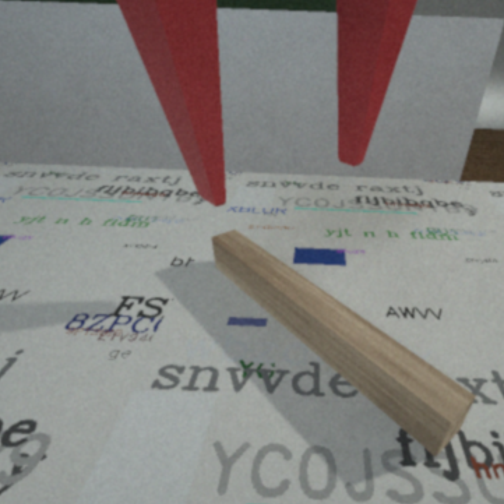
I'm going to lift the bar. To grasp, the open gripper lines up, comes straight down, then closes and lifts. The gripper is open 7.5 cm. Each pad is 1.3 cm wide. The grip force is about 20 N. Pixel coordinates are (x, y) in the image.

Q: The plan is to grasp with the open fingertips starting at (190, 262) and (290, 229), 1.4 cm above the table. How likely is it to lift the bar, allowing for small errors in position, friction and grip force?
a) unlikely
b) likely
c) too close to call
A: b
